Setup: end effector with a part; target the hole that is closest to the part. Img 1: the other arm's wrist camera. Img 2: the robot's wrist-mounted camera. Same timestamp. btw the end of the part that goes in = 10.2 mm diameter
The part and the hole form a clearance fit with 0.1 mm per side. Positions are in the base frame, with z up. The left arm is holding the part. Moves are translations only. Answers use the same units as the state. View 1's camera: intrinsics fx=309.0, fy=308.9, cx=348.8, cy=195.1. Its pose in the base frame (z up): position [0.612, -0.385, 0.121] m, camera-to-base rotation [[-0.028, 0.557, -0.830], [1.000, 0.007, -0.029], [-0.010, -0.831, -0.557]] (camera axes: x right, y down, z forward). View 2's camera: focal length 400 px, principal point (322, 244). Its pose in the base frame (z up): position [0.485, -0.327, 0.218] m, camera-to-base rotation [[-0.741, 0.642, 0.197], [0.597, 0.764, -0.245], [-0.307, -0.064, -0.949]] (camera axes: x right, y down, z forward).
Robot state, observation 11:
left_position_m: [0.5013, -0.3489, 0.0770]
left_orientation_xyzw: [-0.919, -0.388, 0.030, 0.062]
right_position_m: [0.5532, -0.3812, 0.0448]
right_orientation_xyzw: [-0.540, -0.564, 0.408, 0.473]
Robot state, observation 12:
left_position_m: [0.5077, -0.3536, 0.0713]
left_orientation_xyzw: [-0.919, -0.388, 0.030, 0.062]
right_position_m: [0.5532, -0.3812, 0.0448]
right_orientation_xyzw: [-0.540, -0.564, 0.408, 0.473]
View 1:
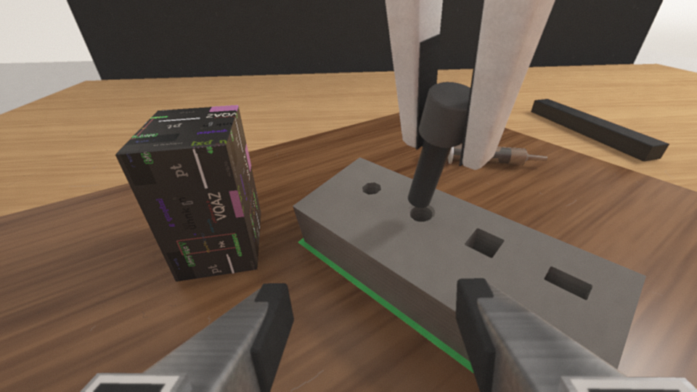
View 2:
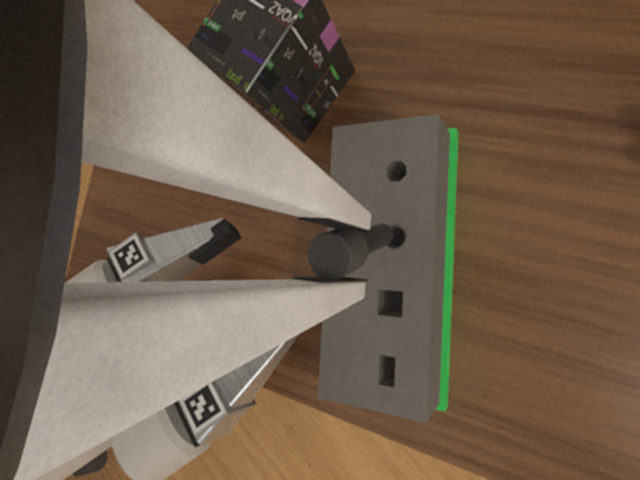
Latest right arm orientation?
[-0.540, -0.564, 0.408, 0.473]

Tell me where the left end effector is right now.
[0.5077, -0.3536, 0.0713]

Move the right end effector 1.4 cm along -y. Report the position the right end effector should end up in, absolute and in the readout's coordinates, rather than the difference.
[0.5532, -0.3952, 0.0448]
